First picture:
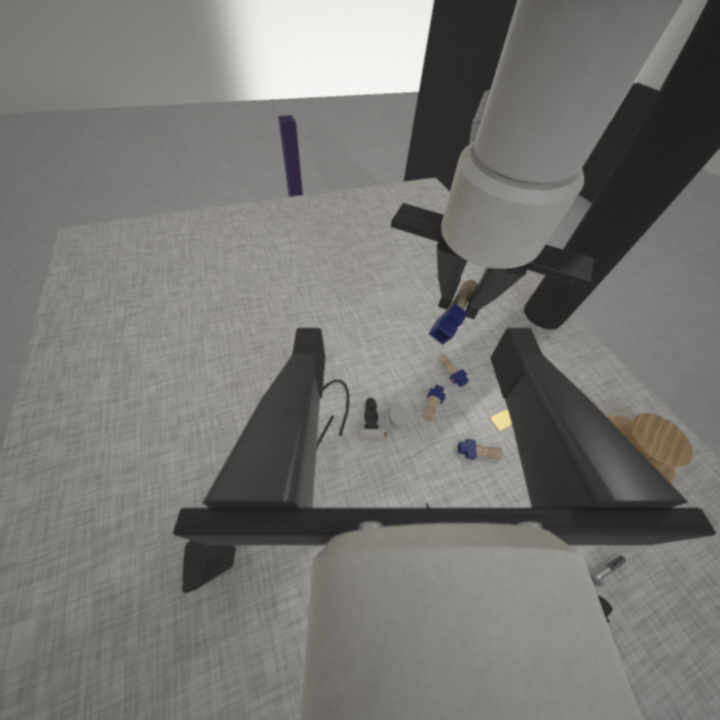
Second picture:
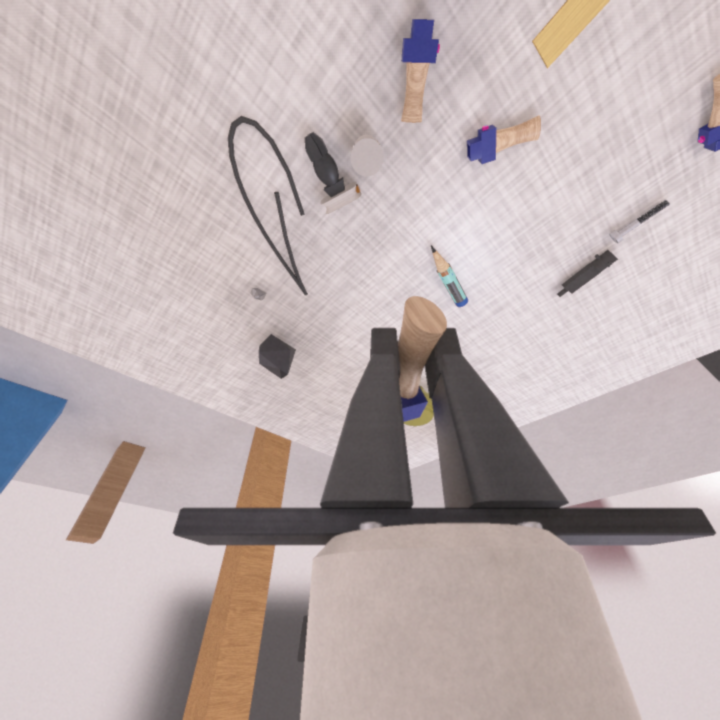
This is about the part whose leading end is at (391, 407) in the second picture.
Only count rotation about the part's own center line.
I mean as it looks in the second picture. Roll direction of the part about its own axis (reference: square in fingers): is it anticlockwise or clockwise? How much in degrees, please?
20 degrees anticlockwise
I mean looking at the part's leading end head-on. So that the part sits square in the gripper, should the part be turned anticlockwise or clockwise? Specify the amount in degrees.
20 degrees anticlockwise
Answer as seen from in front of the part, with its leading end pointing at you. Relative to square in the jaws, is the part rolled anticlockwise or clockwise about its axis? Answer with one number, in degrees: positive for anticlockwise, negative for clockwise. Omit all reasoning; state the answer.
-20
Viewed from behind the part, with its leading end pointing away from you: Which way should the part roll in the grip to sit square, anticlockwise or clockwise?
Clockwise
